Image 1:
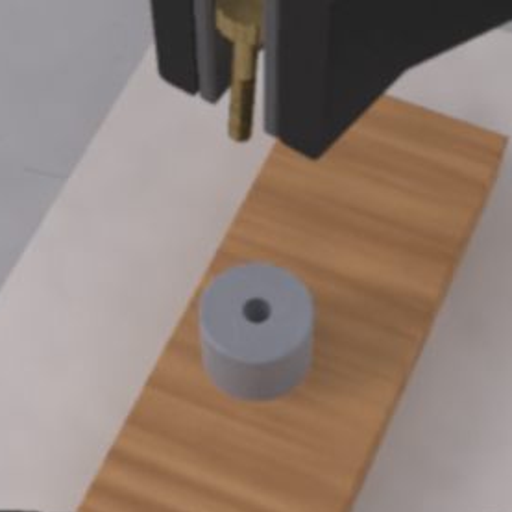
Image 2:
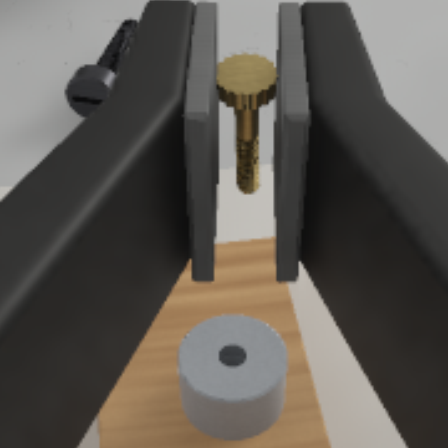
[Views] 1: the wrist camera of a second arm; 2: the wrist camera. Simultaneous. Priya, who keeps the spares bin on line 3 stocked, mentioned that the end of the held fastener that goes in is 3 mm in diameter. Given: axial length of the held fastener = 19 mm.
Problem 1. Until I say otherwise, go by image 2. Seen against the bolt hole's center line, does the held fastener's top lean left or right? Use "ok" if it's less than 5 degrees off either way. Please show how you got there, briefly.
Bottom at [248, 186]
10 mm back along its center line: [247, 131]
If it were straight, that would be at [248, 126]
The difference has a component of 1.9 px left
At about 8.27 px/mm, that's 1.9 / 8.27 = 0.2 mm
Its top leans asin(0.2 / 10) = 1° that way, so its bottom points right
Answer: ok
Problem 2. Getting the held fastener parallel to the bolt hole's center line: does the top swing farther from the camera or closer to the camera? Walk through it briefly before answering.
If it were straight, the held fastener would be seen about 46° from end-on
It's seen about 41° from end-on
Its top leans 46 - 41 = 5° closer to the camera, so its bottom points farther from the camera
Answer: Farther
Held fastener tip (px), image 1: [239, 134]
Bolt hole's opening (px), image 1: [256, 310]
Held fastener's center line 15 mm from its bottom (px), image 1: [247, 35]
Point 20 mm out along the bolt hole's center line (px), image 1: [256, 230]
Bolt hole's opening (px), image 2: [232, 355]
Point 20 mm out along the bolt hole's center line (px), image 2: [231, 277]
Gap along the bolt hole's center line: 38.1 mm
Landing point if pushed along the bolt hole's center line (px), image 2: [246, 354]
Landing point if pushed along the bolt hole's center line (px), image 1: [243, 305]
